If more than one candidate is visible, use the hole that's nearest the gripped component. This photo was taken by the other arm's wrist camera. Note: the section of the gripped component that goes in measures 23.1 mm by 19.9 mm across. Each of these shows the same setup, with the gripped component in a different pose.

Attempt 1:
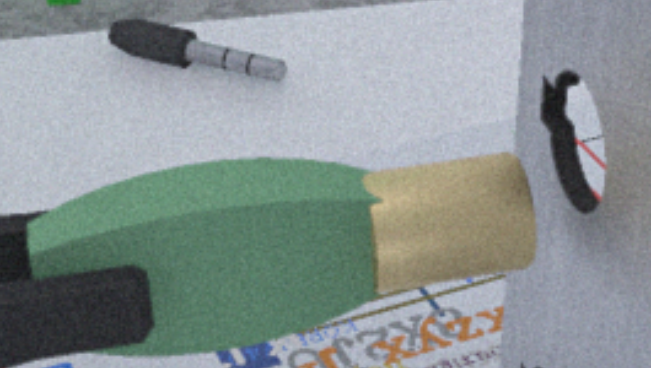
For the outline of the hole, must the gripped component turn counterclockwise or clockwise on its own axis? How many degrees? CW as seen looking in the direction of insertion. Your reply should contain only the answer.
0 deg
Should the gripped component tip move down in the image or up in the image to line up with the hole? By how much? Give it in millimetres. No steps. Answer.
9.5 mm up
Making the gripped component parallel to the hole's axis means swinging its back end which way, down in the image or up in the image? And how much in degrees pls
1 deg down
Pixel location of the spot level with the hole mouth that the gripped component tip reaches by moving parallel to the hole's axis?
(558, 203)
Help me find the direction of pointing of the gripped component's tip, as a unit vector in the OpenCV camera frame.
[0.96, -0.14, 0.24]

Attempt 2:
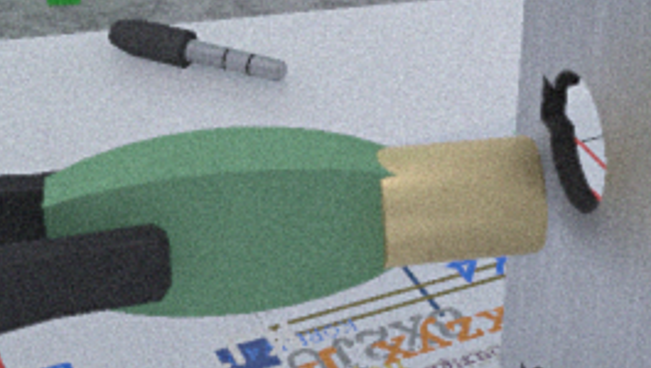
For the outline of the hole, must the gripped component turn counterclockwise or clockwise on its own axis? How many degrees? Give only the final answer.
1 deg clockwise
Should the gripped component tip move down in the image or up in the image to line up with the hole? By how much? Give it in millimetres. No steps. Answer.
7.4 mm up
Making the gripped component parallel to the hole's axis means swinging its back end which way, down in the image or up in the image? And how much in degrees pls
4 deg down
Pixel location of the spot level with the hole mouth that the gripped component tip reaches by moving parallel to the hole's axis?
(558, 190)
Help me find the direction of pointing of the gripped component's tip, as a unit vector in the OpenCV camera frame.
[0.98, -0.08, 0.18]
